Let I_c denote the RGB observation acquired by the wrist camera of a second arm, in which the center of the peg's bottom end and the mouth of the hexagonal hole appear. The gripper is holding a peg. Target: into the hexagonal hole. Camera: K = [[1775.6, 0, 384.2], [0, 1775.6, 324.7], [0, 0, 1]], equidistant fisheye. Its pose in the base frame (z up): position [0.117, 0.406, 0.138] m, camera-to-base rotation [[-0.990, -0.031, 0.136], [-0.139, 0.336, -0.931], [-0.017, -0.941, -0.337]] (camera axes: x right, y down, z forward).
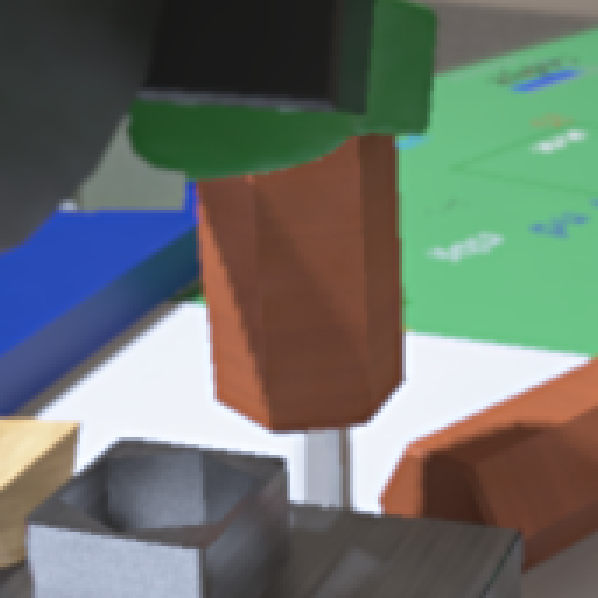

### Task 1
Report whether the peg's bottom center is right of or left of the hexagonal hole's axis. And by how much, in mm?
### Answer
Right, 22.2 mm
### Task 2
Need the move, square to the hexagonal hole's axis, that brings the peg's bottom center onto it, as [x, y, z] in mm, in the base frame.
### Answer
[19.0, 15.5, 0.0]
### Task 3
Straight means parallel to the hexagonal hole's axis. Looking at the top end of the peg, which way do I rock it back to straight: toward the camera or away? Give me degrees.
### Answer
Away from the camera, 3.5°
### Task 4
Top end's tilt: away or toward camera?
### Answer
toward
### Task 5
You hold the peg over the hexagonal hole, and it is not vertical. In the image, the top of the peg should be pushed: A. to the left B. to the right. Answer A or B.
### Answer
B
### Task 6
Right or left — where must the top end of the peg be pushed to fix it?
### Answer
It must be pushed to the right.
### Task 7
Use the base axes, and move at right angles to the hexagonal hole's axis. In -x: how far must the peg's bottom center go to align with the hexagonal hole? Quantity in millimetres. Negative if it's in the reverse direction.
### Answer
-19.0
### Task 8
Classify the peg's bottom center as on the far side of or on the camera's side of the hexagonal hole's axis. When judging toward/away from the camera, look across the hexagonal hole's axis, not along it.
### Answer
Far side
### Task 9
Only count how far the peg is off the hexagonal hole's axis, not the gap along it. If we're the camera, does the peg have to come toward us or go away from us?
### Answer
toward us
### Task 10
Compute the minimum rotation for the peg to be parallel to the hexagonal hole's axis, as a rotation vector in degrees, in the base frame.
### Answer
[4, -1, 0]
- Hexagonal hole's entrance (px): (159, 489)
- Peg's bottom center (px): (311, 397)
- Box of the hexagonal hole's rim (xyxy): [65, 451, 254, 530]
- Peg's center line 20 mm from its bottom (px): (303, 268)
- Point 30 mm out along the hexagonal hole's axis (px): (145, 285)
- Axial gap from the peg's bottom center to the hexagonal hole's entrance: 8.3 mm
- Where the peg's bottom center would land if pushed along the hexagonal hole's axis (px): (313, 450)
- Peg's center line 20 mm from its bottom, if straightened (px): (306, 265)
